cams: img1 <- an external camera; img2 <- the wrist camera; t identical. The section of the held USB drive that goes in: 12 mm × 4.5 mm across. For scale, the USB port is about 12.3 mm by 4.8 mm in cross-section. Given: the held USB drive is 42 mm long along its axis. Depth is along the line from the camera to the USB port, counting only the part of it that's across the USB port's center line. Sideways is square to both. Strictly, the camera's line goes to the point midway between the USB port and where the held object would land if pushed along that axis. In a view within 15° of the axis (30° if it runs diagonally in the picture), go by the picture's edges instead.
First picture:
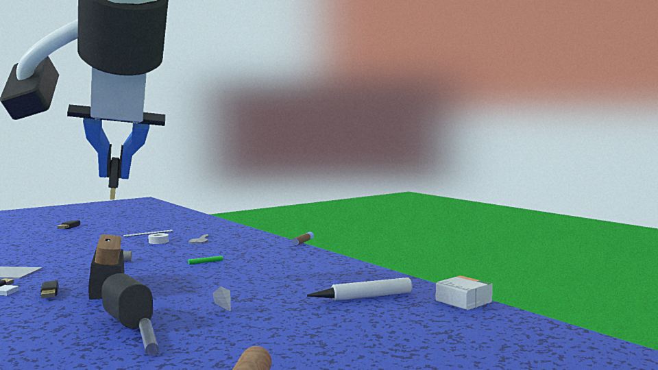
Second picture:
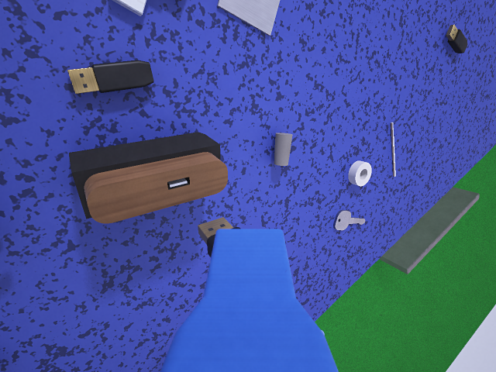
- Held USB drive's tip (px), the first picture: x=112, y=198
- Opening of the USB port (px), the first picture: x=107, y=240
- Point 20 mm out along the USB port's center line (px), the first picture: x=110, y=220
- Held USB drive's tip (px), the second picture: x=211, y=225
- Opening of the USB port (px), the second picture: x=178, y=183
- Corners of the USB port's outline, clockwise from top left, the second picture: x=167, y=181, x=189, y=176, x=190, y=184, x=168, y=189
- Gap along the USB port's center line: 0.043 m
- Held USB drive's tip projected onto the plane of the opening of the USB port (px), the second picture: x=177, y=183
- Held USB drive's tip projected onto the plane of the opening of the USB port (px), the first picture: x=107, y=240
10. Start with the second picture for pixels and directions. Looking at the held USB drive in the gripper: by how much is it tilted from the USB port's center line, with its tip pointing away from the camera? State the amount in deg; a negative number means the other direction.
2
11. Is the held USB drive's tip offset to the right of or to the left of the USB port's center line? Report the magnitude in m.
Left, 0.001 m
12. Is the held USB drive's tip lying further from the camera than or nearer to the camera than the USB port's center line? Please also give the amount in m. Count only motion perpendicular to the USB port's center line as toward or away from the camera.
Nearer, 0.001 m
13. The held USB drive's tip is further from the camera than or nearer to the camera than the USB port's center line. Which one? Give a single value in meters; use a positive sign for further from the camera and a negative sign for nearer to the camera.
-0.001
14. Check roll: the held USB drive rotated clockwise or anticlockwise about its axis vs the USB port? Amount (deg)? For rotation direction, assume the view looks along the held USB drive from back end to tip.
0°
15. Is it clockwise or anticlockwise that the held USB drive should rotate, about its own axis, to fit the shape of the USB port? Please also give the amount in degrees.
0°
